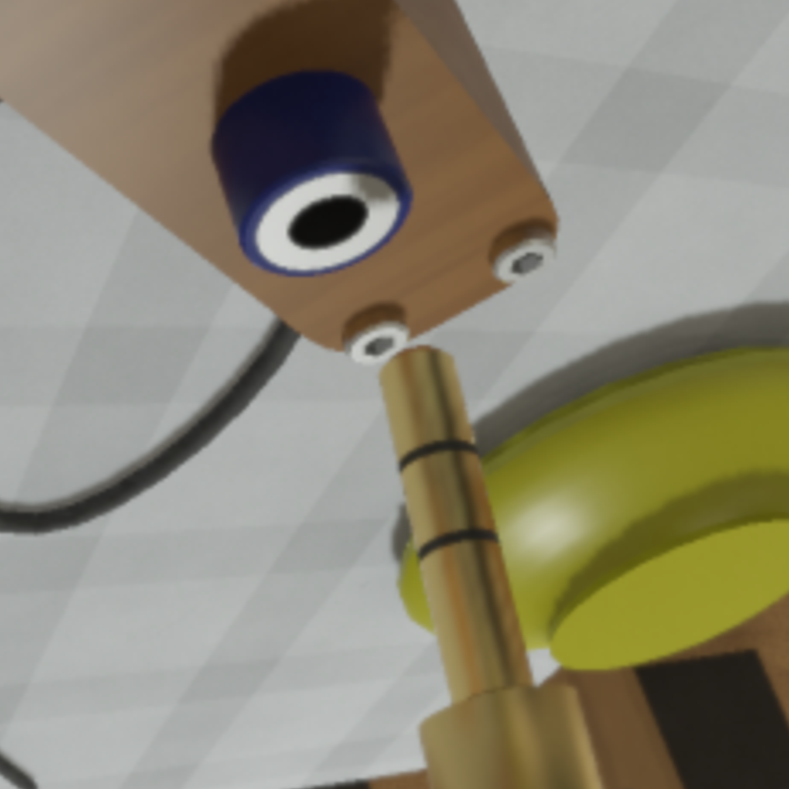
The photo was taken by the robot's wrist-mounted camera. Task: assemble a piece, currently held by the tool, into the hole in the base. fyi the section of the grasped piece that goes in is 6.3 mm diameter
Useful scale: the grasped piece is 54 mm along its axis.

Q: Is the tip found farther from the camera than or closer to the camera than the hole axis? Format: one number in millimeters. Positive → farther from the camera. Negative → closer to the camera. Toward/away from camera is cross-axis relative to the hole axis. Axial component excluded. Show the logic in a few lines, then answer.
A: Tip at (414, 359), hole at (328, 222)
Gap along the axis ≈ 11.0 mm
Pushed straight in, it lands at (374, 254)
Its miss has a component of 46.6 px farther from the camera
Scale that way ≈ 7.05 px/mm
Offset = 46.6 / 7.05 = 6.6 mm
Final answer: 6.6

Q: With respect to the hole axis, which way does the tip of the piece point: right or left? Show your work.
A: Tip at (414, 359)
30 mm back along its center line: (497, 712)
If it were straight, that would be at (544, 692)
The difference has a component of 50.9 px left
At about 13.71 px/mm, that's 50.9 / 13.71 = 3.7 mm
Its tail end leans asin(3.7 / 30) = 7° that way, so its tip points right
Final answer: right

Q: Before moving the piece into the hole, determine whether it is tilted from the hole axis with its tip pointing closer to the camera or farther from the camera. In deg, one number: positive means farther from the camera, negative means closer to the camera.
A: -2

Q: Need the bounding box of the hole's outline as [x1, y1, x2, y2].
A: [287, 194, 368, 249]

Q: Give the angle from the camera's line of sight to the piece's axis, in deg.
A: 62

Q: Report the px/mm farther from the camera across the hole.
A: 7.4
